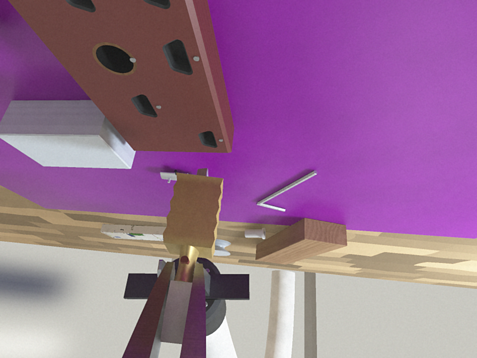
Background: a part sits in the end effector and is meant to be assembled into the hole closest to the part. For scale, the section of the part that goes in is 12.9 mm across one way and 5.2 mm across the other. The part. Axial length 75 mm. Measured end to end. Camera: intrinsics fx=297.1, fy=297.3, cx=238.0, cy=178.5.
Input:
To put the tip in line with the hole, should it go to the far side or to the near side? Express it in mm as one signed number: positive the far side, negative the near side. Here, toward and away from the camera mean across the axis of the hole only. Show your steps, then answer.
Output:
Tip at [203, 173], hole at [207, 139]
Gap along the axis ≈ 16.6 mm
Pushed straight in, it lands at [207, 145]
Its miss has a component of 5.3 px to the far side
Scale that way ≈ 0.99 px/mm
Offset = 5.3 / 0.99 = 5.4 mm
So: -5.4
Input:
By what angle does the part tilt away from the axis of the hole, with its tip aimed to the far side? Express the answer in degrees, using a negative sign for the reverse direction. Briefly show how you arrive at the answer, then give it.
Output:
If it were straight, the part would be seen about 65° from end-on
It's seen about 63° from end-on
Its rear end leans 65 - 63 = 2° to the near side, so its tip points to the far side
So: 2
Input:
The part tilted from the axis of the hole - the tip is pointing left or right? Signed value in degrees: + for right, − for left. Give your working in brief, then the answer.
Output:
Tip at [203, 173]
50 mm back along its center line: [184, 276]
If it were straight, that would be at [187, 277]
The difference has a component of 2.1 px left
At about 2.35 px/mm, that's 2.1 / 2.35 = 0.9 mm
Its rear end leans asin(0.9 / 50) = 1° that way, so its tip points right
So: 1
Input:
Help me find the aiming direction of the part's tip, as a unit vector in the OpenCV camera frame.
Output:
[0.10, -0.88, 0.46]
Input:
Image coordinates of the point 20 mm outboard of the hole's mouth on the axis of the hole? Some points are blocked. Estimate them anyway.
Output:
[202, 175]
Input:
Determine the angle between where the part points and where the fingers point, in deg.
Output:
28
